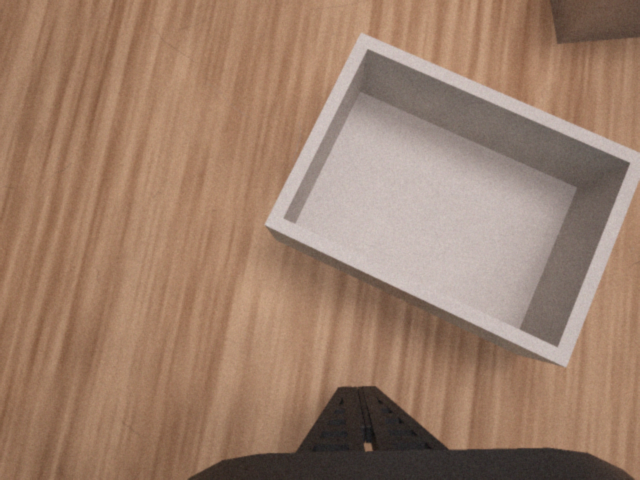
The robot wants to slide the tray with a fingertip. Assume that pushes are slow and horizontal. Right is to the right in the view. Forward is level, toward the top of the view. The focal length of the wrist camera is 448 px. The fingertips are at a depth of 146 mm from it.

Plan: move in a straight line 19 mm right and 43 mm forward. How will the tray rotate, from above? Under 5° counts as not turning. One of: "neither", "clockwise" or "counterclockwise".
neither

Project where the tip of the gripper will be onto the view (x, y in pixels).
(410, 263)

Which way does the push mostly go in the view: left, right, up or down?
up

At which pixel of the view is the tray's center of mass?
(440, 205)

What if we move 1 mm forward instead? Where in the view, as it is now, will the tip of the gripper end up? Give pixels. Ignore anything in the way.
(357, 391)

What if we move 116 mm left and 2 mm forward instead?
(4, 386)
